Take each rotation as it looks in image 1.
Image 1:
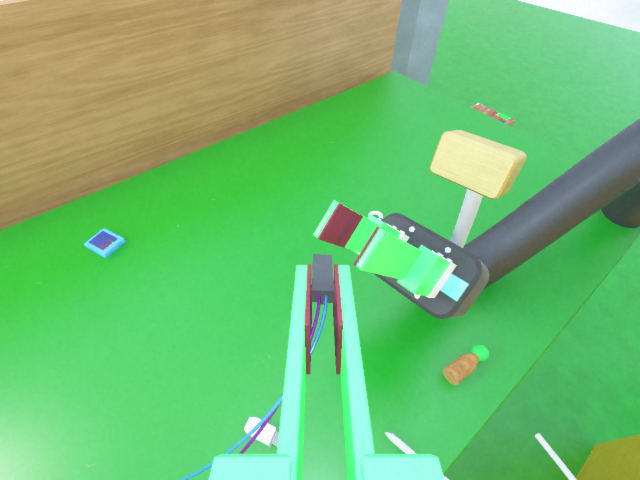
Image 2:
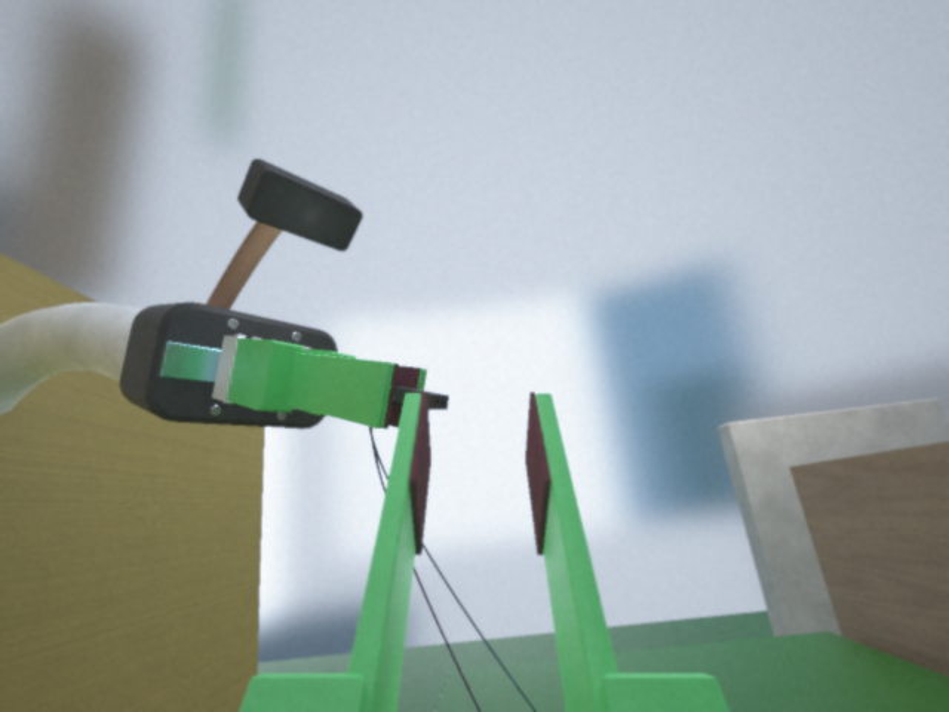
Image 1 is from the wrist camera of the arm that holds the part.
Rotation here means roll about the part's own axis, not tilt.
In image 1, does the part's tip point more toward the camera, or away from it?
Away

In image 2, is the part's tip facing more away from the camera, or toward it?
Toward
